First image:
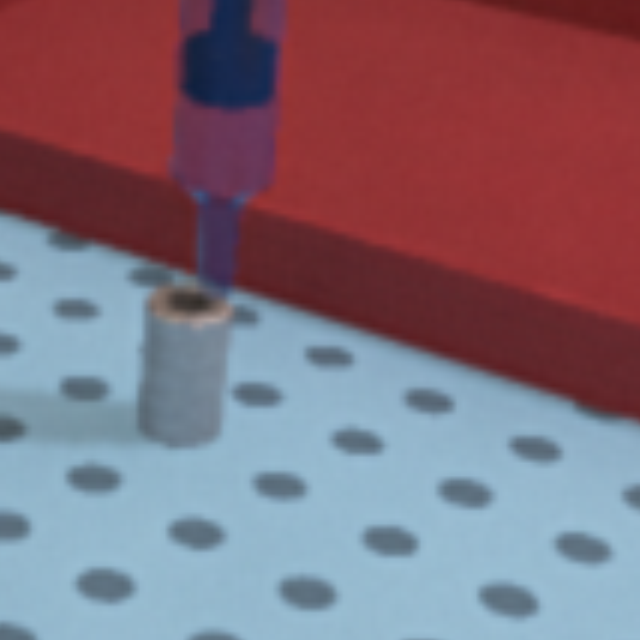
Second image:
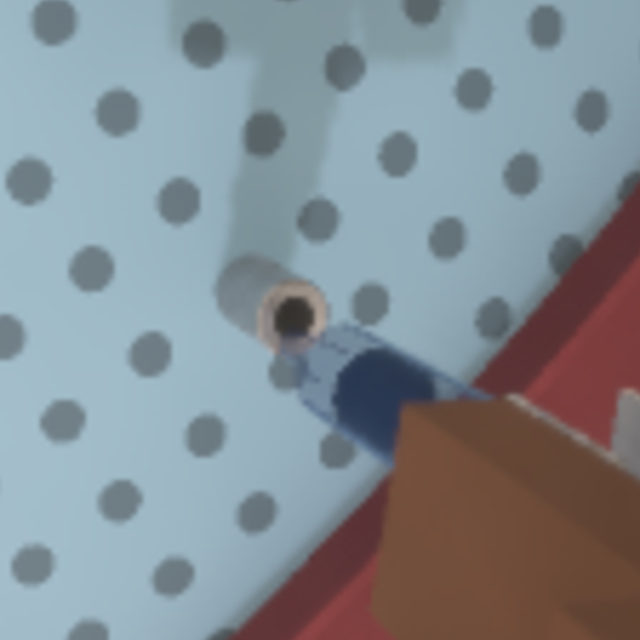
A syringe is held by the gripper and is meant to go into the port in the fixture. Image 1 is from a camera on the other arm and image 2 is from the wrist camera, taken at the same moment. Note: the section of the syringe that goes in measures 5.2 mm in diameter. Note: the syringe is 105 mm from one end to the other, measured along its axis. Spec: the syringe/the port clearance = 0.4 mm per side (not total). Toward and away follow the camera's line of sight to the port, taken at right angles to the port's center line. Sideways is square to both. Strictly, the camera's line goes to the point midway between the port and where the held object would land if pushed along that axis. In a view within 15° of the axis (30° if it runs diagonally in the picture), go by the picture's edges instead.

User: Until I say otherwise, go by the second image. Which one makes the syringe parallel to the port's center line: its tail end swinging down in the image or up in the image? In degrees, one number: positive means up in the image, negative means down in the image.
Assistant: -1
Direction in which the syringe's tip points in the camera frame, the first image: [-0.02, 0.96, 0.28]
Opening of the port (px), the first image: (188, 301)
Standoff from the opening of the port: 0.16 cm
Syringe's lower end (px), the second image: (293, 344)
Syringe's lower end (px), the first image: (215, 290)
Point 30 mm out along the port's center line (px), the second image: (389, 379)
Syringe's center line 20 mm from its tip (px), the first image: (224, 136)
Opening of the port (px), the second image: (293, 318)
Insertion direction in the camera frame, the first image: [-0.04, 0.96, 0.28]
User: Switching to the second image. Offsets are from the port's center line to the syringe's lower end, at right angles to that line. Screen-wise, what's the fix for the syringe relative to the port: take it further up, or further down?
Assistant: Take it further up on the screen.
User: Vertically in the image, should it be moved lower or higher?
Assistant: Higher
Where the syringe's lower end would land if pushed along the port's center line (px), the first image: (214, 302)
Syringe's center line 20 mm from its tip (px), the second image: (355, 381)
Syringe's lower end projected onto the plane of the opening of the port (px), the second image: (289, 341)
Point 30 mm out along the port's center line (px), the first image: (207, 68)
